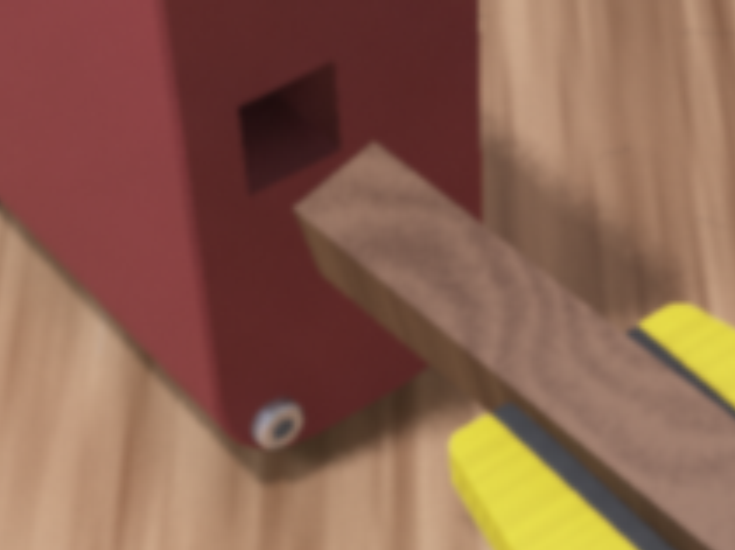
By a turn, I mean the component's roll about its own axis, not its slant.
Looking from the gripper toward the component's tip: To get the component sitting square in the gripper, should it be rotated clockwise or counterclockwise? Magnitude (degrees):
Clockwise, 12 degrees
